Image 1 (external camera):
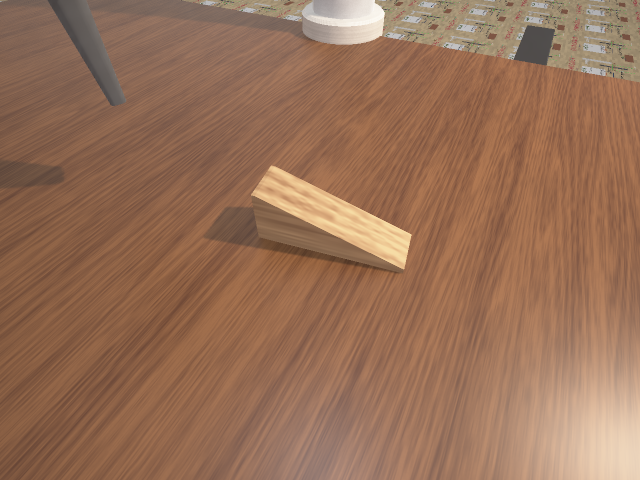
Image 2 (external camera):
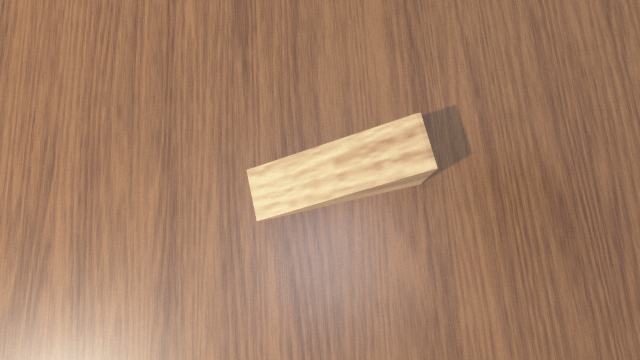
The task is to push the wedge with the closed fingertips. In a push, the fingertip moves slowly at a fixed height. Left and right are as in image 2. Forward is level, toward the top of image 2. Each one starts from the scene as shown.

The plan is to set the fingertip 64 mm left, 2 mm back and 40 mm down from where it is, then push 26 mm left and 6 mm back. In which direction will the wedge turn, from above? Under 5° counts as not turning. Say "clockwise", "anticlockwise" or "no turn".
no turn

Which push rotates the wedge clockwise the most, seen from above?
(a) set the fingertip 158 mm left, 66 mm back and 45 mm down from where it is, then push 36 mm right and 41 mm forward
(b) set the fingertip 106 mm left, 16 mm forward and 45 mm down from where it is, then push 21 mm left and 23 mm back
(a)

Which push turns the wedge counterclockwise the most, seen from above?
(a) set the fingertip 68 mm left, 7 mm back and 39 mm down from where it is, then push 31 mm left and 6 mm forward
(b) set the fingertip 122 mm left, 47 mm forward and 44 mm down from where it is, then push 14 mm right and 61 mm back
(a)

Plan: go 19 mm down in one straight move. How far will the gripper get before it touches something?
All the way
